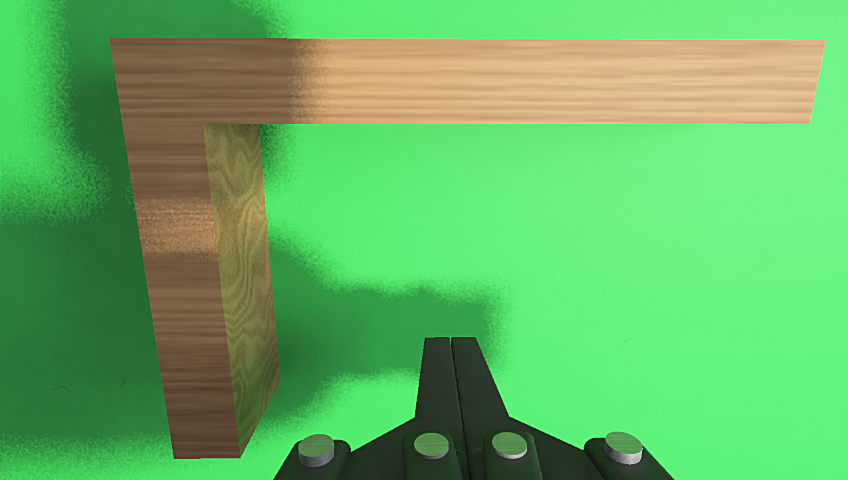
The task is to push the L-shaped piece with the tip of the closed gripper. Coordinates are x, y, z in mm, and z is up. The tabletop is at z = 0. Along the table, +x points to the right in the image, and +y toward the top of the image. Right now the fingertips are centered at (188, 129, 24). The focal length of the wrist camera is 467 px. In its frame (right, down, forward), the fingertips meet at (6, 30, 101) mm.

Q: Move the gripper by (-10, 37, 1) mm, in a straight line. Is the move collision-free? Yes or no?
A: Yes

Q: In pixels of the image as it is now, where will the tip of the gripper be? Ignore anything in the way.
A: (400, 212)

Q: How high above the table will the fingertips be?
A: 25 mm

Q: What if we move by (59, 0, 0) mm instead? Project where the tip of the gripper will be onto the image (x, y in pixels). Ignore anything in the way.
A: (718, 378)
